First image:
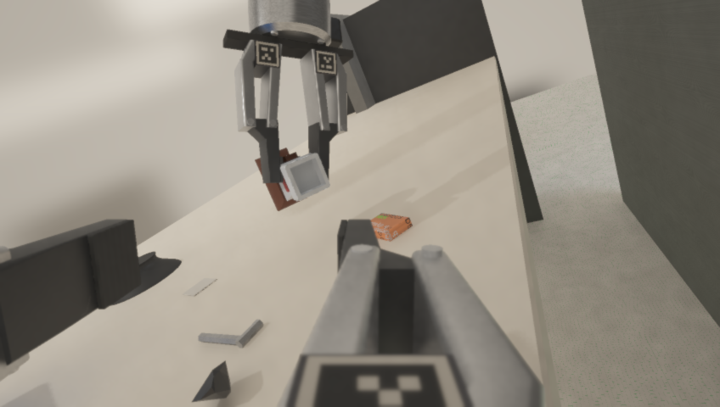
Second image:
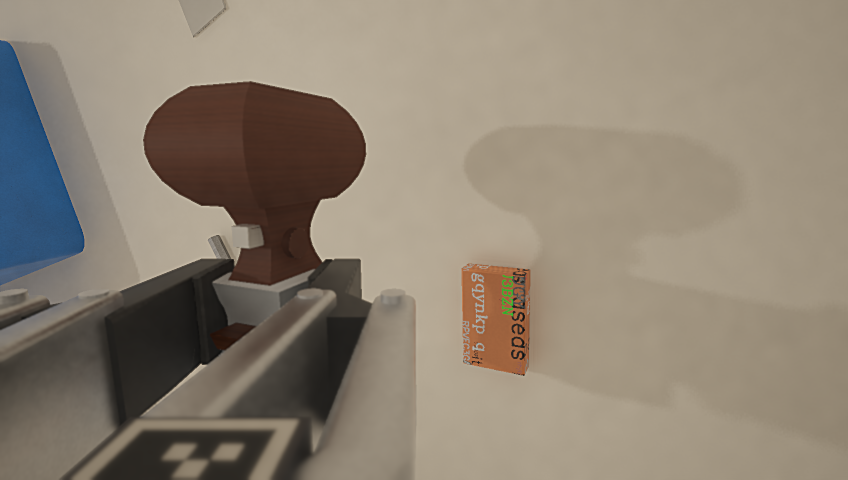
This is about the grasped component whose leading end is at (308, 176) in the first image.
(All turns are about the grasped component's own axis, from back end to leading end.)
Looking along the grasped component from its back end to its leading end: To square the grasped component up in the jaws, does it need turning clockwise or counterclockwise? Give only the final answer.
counterclockwise
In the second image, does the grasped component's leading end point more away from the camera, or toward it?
away
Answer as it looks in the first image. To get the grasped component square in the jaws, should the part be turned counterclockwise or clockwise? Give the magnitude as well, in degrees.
clockwise, 22 degrees
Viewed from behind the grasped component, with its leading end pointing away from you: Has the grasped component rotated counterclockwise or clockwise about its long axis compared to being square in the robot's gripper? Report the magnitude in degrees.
clockwise, 22 degrees
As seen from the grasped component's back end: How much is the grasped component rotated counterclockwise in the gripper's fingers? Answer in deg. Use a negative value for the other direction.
-22
